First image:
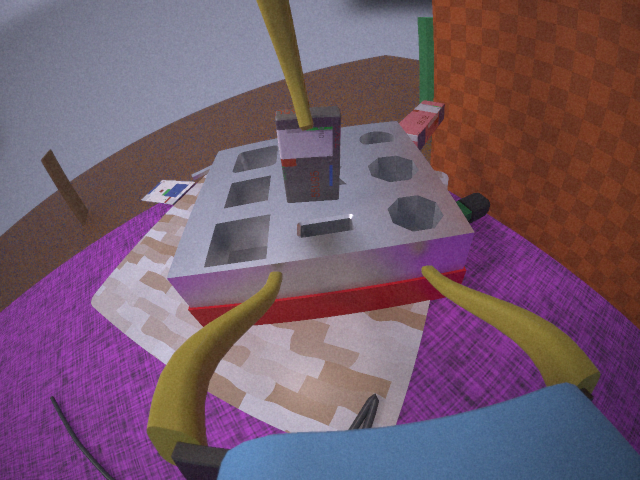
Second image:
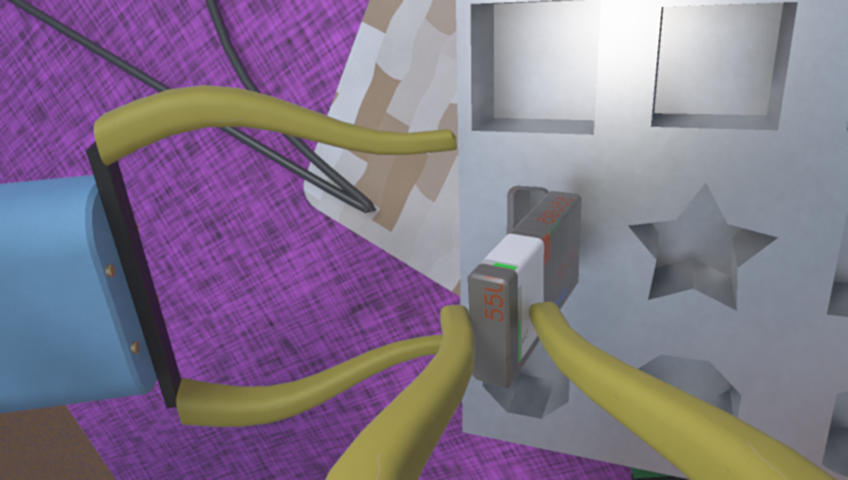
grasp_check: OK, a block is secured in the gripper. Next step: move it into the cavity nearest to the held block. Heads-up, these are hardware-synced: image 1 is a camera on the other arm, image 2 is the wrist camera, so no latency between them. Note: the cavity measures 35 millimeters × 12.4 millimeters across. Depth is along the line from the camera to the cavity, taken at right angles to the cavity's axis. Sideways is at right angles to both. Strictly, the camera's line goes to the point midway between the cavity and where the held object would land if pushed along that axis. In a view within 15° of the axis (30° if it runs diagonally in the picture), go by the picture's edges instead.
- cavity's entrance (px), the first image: x=326, y=225
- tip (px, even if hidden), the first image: x=312, y=196
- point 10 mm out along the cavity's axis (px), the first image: x=324, y=213
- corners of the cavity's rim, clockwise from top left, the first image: x=299, y=223, x=351, y=215, x=354, y=227, x=299, y=236
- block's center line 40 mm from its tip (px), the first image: x=309, y=146
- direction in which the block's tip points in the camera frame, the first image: [0.02, 0.60, 0.80]
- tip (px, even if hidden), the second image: x=564, y=238
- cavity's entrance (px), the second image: x=528, y=237
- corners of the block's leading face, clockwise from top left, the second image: x=550, y=191, x=580, y=195, x=576, y=282, x=549, y=277
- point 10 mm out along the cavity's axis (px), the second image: x=522, y=246
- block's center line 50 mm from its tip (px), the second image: x=506, y=310
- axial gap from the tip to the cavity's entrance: 14 mm
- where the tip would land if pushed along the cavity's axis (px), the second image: x=570, y=225
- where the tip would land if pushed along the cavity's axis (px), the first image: x=315, y=212

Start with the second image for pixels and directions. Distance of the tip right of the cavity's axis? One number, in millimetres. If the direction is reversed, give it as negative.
11

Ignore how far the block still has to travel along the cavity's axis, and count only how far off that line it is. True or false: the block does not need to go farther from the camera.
False

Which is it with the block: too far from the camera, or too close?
Too close to the camera, 12 mm.

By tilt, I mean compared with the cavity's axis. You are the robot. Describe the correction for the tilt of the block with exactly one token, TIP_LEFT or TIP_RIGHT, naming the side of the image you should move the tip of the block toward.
TIP_LEFT

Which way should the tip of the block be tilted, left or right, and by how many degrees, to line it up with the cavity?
Left, 5 degrees

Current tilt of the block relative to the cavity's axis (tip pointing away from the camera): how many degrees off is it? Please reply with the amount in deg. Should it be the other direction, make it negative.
-10

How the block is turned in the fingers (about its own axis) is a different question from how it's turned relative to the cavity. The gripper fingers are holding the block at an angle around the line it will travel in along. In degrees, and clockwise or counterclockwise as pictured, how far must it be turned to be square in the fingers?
3 degrees, clockwise

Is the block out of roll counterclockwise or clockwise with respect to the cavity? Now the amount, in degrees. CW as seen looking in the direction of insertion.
clockwise, 1°

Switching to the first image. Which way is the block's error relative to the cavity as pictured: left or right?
Left

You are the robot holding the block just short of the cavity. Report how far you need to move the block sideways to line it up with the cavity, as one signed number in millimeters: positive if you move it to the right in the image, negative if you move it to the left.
+5 mm
